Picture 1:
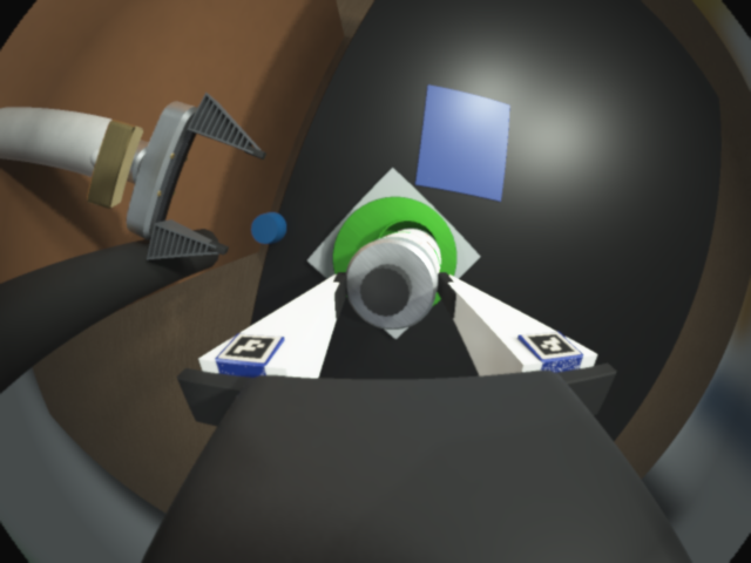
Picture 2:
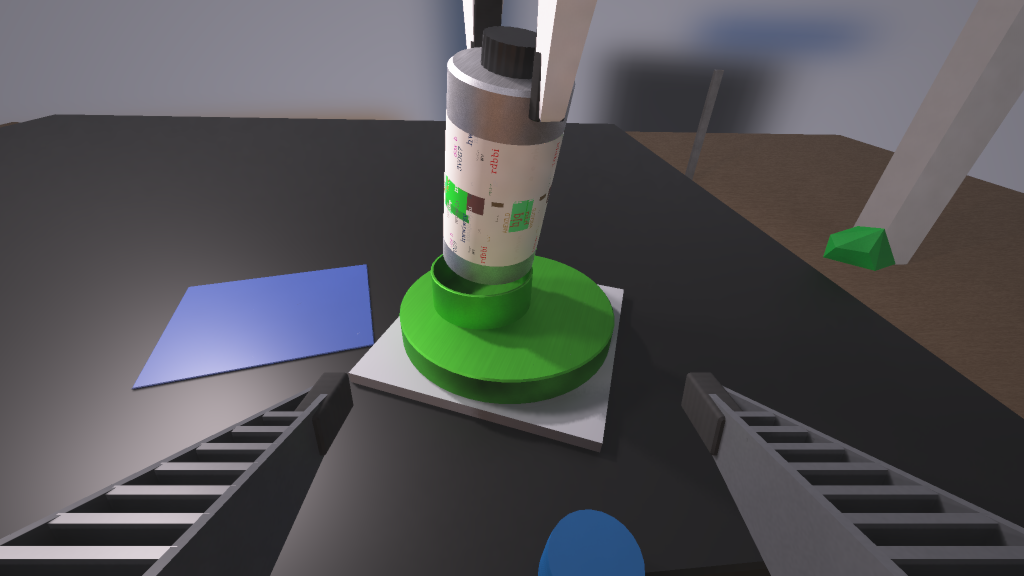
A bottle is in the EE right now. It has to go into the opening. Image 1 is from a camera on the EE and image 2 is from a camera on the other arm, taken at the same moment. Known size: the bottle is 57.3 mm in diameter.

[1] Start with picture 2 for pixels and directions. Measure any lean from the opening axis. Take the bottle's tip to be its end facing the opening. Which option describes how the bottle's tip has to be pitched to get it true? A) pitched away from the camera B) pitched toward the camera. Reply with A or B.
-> B

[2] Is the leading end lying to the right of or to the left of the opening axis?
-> right

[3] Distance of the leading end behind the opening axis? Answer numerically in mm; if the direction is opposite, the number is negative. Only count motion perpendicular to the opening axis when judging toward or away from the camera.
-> 5.5

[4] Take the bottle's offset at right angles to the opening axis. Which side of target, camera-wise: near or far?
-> Far.

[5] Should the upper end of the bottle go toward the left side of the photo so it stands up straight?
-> Yes

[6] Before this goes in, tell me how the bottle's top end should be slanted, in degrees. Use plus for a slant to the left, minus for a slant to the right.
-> +5.2°
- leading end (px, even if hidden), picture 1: x=411, y=257
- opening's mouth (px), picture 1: x=407, y=251
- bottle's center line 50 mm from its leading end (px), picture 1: x=403, y=267
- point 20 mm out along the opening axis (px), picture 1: x=409, y=254
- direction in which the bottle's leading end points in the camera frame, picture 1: [0.24, -0.26, 0.94]
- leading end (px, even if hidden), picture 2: x=488, y=254
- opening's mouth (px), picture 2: x=482, y=267
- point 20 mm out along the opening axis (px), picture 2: x=482, y=239
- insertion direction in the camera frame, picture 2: [-0.04, 0.83, 0.56]
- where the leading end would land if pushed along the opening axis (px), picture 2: x=488, y=263
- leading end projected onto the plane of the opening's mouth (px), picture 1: x=410, y=256
